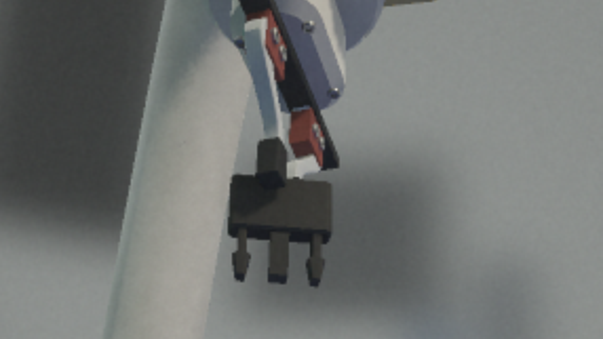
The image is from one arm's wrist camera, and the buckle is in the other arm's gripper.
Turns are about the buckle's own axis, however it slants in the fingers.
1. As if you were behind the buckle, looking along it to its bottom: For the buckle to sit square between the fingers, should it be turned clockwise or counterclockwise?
clockwise
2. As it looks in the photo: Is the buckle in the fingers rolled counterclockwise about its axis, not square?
no
